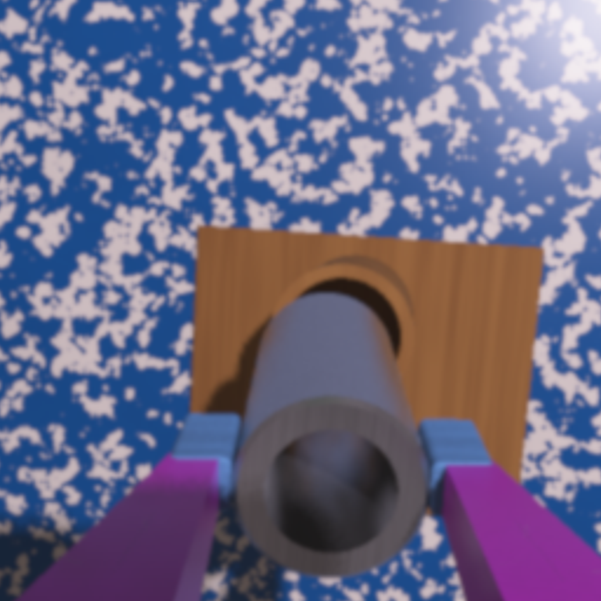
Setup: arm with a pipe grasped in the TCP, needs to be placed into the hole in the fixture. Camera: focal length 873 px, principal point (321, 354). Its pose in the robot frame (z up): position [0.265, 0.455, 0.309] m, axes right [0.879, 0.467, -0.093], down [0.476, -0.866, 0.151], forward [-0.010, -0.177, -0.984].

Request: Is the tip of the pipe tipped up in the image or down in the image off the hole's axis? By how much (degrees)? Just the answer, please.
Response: 8° up
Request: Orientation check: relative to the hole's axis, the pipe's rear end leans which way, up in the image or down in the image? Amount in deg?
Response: 8° down
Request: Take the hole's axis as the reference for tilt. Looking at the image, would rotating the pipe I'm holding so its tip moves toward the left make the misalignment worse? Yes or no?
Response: Yes
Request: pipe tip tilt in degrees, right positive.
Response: -6
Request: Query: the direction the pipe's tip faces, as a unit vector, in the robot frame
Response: [-0.15, 0.07, -0.99]
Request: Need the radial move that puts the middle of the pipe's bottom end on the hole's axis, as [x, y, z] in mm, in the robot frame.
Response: [1.0, 0.4, 0.0]
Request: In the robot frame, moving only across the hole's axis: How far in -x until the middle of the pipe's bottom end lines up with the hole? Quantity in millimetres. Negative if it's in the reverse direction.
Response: -1.0
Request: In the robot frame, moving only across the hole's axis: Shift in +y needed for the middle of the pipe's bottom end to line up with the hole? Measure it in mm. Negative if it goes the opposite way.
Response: +0.4
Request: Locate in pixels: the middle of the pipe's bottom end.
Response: (325, 357)
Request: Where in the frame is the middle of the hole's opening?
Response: (341, 337)
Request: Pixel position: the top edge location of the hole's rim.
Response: (341, 277)
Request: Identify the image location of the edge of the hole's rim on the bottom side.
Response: (341, 395)
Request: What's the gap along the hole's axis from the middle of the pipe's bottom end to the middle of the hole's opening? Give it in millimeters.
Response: Can't tell exactly when looking along the axis: about 28 to 51 mm. A side view would help.
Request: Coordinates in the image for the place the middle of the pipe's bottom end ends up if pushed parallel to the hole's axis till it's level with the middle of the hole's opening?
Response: (337, 336)
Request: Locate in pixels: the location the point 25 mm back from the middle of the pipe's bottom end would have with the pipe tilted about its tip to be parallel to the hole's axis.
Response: (313, 379)
